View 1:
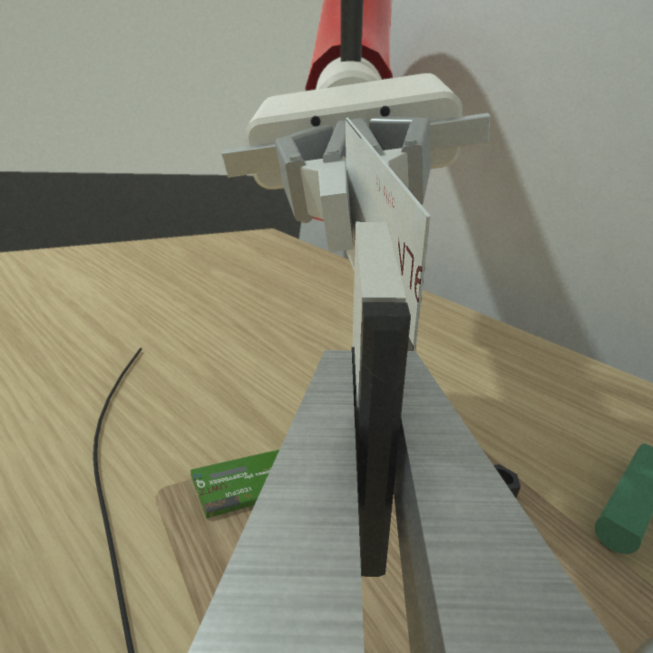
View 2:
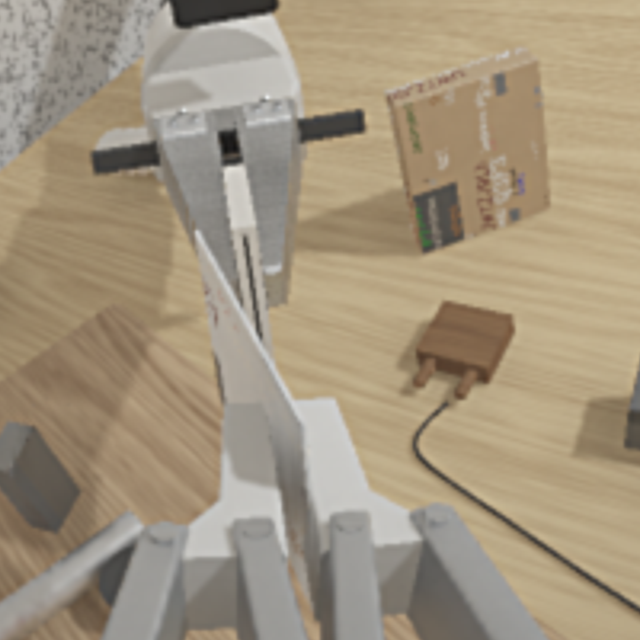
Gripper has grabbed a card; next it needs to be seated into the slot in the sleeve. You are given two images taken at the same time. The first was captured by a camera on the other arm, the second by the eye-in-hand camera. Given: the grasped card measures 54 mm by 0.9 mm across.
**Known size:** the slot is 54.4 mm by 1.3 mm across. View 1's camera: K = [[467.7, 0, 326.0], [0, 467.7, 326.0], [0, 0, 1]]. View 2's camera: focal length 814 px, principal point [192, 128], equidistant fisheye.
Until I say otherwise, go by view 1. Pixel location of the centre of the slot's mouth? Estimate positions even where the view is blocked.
[365, 340]
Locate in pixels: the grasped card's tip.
[417, 319]
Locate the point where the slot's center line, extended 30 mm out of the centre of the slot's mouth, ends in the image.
[361, 287]
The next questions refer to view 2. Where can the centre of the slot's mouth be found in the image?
[257, 317]
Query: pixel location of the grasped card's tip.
[209, 320]
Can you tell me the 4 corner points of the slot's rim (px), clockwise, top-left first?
[242, 239], [247, 238], [269, 386], [264, 387]
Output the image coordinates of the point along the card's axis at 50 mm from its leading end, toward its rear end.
[260, 426]
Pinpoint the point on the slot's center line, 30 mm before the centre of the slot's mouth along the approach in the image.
[268, 390]
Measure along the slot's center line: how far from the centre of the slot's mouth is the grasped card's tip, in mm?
3.4 mm
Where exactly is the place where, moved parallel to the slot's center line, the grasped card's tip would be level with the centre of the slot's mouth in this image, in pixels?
[209, 313]
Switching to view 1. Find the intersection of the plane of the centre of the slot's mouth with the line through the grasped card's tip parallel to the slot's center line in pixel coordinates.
[419, 326]
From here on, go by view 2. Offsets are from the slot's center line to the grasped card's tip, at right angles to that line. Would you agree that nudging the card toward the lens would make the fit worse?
Yes
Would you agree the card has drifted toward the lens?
Yes
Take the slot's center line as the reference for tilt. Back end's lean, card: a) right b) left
a
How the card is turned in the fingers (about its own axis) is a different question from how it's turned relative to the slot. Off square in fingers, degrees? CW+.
-6.3°
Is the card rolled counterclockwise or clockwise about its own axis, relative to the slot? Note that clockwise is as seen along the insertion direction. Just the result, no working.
clockwise
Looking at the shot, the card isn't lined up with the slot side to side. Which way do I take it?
Right
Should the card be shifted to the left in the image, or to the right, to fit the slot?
It should be shifted to the right.
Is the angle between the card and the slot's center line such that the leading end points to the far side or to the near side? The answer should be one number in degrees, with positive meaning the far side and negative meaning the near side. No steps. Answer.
7.1
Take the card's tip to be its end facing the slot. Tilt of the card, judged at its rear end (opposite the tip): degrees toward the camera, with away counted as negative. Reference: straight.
7.1°
